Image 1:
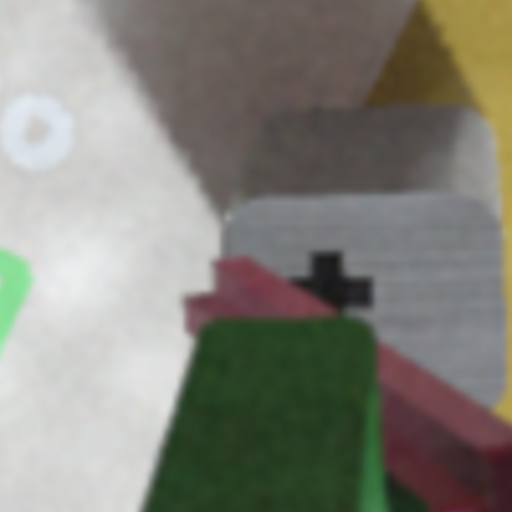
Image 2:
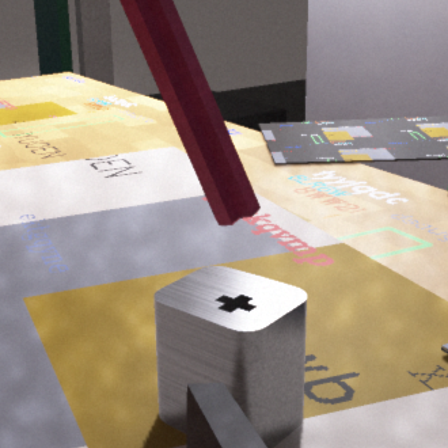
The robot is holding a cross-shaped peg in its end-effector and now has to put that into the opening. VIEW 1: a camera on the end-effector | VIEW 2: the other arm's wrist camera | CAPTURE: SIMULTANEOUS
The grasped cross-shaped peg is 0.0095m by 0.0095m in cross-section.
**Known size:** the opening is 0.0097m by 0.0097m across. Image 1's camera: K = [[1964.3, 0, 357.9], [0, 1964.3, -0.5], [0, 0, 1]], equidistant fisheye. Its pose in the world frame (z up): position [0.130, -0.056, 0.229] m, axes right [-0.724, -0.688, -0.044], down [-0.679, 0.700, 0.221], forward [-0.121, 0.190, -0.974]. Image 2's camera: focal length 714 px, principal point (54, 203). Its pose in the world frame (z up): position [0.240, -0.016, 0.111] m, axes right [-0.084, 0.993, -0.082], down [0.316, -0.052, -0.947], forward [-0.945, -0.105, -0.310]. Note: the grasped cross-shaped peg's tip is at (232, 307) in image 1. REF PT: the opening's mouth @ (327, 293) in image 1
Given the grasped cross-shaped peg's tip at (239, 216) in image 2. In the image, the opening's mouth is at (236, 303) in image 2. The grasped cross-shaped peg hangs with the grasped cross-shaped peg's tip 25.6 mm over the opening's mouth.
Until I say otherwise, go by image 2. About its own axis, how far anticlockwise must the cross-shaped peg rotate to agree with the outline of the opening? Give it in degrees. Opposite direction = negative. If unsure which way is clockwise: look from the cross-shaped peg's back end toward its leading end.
0.0
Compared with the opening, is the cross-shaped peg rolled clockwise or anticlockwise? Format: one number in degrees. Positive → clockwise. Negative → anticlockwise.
0.0
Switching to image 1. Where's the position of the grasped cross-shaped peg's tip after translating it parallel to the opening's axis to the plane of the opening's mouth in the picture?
(257, 217)
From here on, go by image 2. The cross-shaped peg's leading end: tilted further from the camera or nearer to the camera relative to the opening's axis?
nearer
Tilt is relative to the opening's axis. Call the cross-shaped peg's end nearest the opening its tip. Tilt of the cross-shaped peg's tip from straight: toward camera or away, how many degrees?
Toward, 1.9°
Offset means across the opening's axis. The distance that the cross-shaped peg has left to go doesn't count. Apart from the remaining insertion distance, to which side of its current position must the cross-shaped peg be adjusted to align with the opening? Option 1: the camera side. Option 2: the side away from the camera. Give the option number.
2
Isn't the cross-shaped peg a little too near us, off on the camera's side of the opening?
Yes
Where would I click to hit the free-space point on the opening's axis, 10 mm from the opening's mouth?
(236, 263)
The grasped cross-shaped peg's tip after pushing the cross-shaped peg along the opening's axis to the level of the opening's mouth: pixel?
(239, 326)
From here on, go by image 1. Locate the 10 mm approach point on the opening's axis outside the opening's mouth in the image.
(322, 329)
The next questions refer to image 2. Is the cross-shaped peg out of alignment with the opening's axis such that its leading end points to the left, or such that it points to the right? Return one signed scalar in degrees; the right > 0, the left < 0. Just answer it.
+21.6
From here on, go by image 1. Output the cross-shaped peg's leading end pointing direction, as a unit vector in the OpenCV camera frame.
[-0.27, -0.01, 0.96]
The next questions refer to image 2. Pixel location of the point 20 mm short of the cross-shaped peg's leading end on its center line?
(201, 129)
